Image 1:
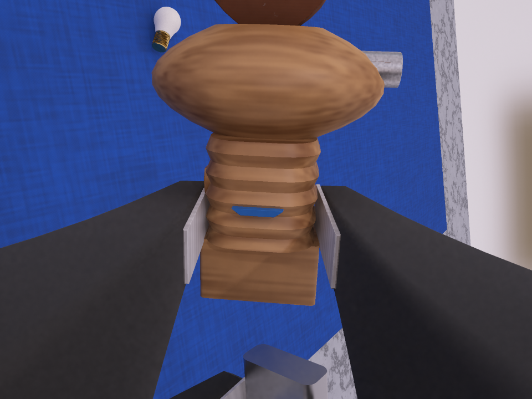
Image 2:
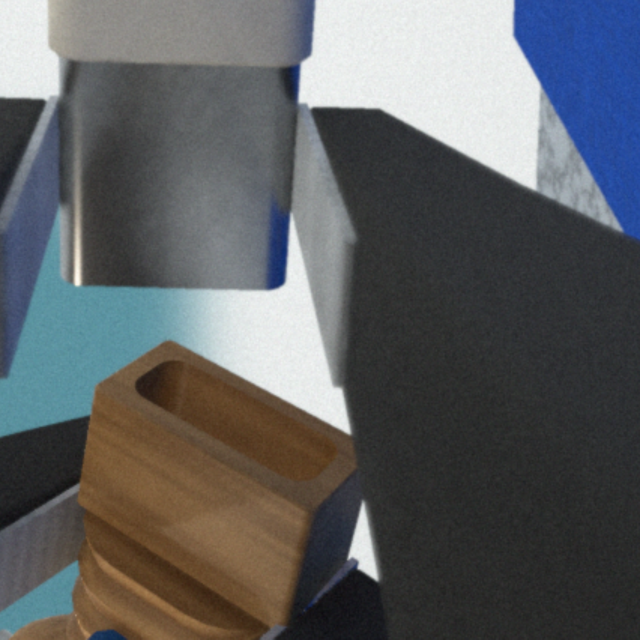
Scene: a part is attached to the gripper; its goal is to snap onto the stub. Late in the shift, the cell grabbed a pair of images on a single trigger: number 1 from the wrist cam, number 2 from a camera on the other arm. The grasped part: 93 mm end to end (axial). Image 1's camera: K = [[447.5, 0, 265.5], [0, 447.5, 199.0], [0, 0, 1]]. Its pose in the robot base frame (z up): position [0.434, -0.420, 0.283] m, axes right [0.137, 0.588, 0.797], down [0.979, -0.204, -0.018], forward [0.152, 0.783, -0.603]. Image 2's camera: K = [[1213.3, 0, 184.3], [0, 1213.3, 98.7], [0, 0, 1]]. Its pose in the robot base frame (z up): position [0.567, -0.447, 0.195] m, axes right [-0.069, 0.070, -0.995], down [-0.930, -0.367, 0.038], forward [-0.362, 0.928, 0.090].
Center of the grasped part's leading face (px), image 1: (259, 288)
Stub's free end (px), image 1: (283, 362)
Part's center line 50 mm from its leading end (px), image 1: (265, 111)
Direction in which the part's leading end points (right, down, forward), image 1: [-0.04, 0.95, 0.29]
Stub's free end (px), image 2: (173, 265)
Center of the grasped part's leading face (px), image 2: (234, 416)
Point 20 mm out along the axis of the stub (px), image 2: (169, 412)
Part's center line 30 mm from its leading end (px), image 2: (194, 609)
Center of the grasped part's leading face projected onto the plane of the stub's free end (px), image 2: (242, 264)
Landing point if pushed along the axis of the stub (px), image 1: (264, 353)
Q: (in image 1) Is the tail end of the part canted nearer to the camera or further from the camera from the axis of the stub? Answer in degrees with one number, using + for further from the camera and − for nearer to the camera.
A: -5
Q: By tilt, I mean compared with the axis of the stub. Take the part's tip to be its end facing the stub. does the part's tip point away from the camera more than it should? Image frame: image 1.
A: yes
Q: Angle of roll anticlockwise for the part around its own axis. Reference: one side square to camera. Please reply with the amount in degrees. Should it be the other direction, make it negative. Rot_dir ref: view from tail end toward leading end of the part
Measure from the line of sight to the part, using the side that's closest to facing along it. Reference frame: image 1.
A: -5
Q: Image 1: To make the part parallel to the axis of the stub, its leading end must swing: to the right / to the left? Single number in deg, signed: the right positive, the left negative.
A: 5
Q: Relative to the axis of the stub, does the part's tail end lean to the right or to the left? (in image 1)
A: Right
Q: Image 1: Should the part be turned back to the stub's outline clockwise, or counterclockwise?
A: clockwise
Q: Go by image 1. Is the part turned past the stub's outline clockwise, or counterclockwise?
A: counterclockwise
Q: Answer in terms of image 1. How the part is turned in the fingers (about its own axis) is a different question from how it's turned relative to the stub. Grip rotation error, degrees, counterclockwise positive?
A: -5°
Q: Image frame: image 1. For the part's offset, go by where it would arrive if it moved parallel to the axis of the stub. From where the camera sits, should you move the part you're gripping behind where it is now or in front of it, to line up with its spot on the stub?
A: In front
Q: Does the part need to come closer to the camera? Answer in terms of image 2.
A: Yes.
